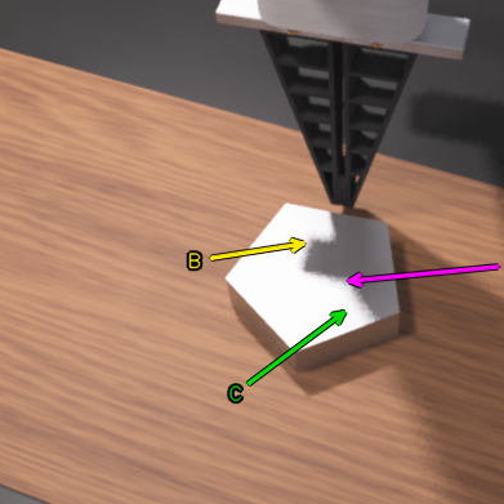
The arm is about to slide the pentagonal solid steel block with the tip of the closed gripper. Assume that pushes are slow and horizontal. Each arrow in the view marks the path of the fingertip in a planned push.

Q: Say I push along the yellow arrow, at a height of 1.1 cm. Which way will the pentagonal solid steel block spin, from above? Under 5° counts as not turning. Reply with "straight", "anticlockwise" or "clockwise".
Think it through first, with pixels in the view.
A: The push goes from (212, 257) to (302, 243).
In the view, it goes mostly right.
The center of mass is at (319, 283).
The push's line passes above the center of mass.
Pushing right, above the center of mass, turns it clockwise.
Answer: clockwise
